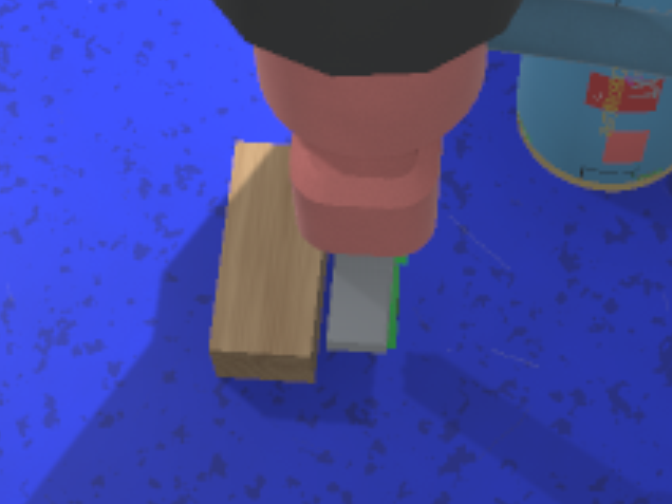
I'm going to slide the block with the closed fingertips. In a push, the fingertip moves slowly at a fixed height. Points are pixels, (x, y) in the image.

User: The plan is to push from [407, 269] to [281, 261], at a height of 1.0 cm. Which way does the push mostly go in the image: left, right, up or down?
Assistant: left

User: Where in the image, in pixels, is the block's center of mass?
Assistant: [275, 261]

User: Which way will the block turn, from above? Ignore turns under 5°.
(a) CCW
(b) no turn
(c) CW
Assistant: b
